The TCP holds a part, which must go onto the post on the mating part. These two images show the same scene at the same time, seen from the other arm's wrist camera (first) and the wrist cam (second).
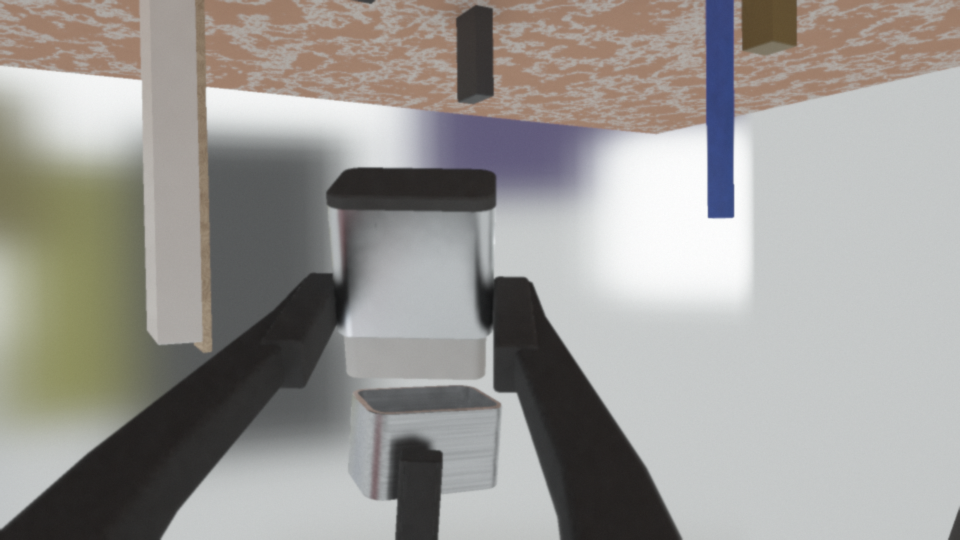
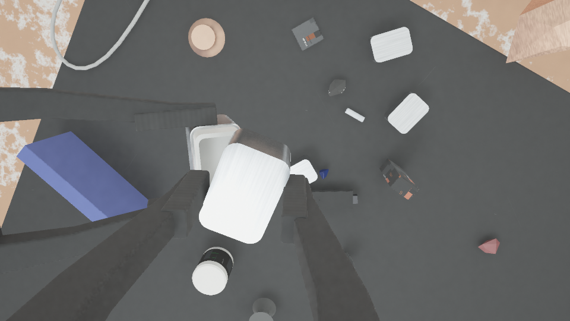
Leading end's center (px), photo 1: (426, 398)
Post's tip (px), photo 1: (419, 355)
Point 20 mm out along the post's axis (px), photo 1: (420, 412)
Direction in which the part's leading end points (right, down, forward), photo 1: [0.06, -1.00, -0.07]
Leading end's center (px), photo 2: (249, 174)
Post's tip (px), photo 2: (222, 167)
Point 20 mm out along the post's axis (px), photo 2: (228, 178)
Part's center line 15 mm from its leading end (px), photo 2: (246, 186)
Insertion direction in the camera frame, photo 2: [-0.30, -0.25, 0.92]
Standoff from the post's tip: 22 mm
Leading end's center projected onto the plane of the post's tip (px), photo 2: (241, 163)
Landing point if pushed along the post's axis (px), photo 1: (425, 338)
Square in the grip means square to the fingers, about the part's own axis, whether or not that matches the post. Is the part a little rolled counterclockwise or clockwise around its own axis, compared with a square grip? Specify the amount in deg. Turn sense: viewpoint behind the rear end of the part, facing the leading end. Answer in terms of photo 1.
21° clockwise
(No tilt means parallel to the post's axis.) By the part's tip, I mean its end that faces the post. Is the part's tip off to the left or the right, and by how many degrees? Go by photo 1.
The right, 5°
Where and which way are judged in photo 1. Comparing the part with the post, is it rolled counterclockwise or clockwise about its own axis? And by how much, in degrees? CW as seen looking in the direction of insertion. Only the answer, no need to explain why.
25° clockwise
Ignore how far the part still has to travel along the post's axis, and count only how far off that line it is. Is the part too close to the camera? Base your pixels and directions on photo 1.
No.
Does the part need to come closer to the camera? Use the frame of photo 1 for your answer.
Yes.
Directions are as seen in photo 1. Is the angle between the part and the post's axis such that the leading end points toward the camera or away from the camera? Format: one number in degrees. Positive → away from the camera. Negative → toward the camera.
18
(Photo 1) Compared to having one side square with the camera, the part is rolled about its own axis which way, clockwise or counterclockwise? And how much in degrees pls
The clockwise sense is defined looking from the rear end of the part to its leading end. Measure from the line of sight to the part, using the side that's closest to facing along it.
21° clockwise
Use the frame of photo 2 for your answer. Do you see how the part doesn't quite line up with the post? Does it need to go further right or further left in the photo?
It needs to go further left.
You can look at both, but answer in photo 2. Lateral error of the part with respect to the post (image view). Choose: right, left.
Right
